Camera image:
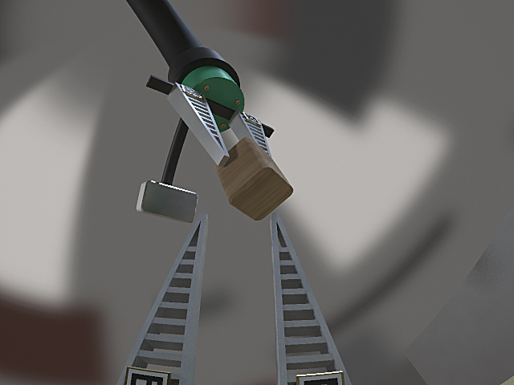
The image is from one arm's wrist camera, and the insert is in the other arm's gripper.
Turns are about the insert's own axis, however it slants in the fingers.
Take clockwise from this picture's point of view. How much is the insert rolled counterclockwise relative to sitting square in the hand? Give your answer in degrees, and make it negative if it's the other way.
-18
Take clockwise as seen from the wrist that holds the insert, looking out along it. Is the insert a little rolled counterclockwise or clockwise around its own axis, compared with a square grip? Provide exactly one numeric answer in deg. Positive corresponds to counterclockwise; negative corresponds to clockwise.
18
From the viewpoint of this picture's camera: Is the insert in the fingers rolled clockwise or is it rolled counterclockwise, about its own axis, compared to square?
clockwise
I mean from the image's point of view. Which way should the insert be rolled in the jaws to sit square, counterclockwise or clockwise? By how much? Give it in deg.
counterclockwise, 18°
